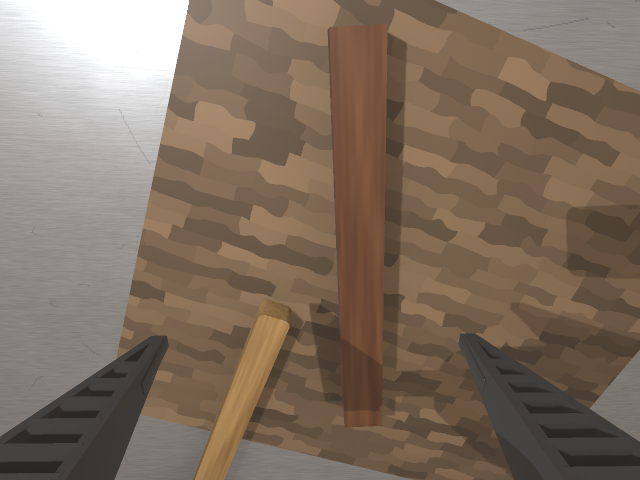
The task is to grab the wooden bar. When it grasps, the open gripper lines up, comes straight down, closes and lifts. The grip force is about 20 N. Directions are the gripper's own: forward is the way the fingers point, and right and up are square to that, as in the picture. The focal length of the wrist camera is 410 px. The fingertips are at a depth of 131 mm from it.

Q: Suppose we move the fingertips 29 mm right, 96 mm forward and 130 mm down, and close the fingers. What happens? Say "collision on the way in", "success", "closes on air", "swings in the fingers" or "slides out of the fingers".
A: success

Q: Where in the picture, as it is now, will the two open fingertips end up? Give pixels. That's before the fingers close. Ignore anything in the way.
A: [287, 406] and [427, 404]

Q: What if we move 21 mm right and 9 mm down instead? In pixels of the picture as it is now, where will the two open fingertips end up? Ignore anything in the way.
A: [235, 362] and [517, 360]

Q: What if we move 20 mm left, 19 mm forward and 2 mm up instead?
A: [127, 303] and [386, 302]

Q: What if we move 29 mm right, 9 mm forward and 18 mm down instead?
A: [266, 364] and [524, 362]

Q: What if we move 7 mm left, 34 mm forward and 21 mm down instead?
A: [184, 330] and [408, 329]

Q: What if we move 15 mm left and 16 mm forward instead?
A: [139, 312] and [402, 311]

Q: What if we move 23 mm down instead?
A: [178, 395] and [449, 392]

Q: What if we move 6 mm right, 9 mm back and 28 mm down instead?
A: [191, 428] and [473, 425]
